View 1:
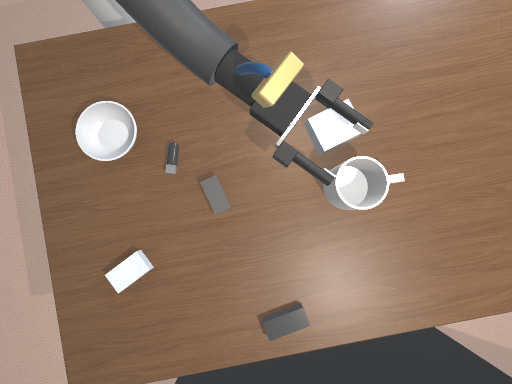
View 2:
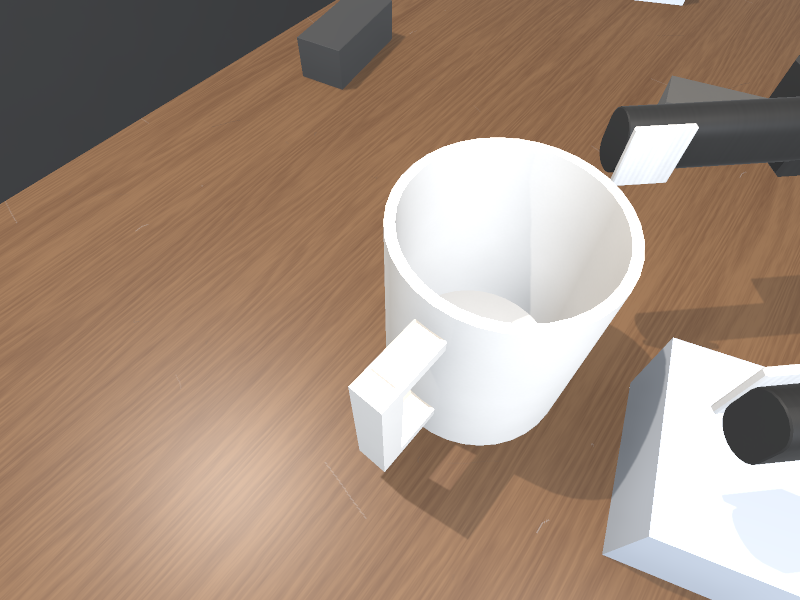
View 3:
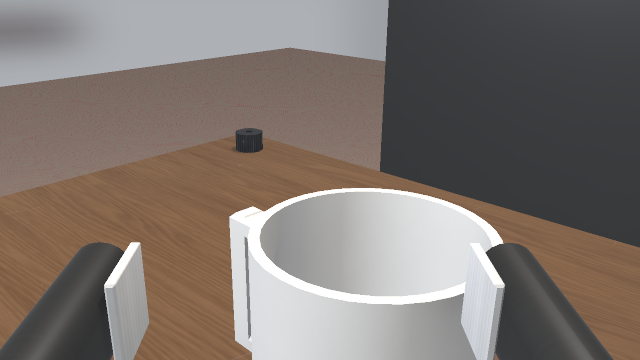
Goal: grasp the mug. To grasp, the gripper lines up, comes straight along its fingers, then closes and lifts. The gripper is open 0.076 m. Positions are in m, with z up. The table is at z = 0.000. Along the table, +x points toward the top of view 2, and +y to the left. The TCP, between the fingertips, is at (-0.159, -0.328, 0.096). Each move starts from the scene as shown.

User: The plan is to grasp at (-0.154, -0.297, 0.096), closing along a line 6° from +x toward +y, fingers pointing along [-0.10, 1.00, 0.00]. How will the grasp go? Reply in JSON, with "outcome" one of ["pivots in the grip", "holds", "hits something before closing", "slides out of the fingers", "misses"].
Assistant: {"outcome": "hits something before closing"}

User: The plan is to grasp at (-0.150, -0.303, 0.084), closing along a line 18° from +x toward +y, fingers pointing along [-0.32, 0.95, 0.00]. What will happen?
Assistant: A finger hits the mug on the way in.

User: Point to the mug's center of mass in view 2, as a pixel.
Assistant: (476, 324)

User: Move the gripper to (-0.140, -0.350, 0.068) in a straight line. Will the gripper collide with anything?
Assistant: No

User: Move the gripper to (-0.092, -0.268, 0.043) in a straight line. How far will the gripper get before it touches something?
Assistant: About 0.039 m
